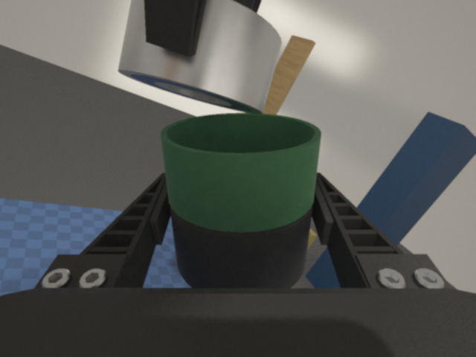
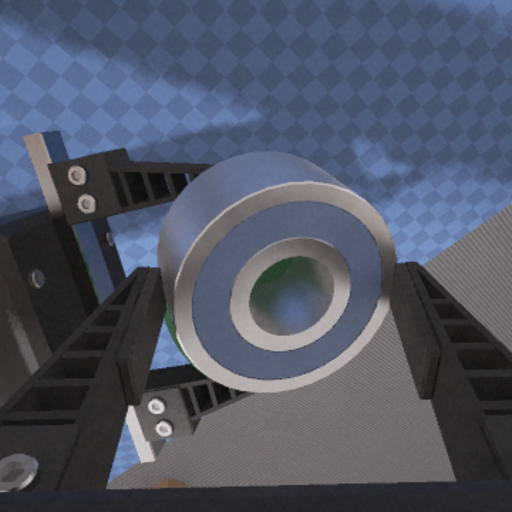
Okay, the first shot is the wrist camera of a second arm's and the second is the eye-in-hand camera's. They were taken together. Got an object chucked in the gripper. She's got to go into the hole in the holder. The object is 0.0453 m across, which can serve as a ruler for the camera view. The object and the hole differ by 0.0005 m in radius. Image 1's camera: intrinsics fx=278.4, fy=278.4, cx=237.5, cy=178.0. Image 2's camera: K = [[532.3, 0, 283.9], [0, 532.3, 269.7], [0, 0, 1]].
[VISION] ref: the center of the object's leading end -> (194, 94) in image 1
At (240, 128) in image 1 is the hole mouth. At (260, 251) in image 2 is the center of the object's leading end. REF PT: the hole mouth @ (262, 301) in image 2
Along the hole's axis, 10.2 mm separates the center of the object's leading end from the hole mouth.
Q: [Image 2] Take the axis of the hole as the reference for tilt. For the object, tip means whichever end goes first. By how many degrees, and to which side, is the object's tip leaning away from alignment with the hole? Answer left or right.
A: 19 degrees, left
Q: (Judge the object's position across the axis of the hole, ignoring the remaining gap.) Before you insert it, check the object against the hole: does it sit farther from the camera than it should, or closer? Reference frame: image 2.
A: Closer
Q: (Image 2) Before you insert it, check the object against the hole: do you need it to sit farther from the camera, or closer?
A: Farther
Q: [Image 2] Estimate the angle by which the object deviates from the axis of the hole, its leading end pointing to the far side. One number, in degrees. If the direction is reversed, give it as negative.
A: -10
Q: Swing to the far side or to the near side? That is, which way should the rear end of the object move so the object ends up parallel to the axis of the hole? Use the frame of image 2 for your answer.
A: Near side
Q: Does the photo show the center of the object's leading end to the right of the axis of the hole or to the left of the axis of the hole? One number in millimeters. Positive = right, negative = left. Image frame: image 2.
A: -2
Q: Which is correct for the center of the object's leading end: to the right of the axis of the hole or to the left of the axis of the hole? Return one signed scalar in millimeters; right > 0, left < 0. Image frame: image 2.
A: -2
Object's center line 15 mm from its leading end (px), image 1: (205, 46)
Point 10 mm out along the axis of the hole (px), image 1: (240, 96)
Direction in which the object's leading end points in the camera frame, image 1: [-0.26, 0.95, 0.16]
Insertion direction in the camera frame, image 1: [0.01, 0.91, 0.42]
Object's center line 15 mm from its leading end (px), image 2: (281, 282)
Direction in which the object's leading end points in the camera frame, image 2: [-0.33, -0.44, 0.84]
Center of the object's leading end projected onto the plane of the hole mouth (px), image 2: (261, 242)
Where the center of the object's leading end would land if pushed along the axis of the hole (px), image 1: (196, 126)
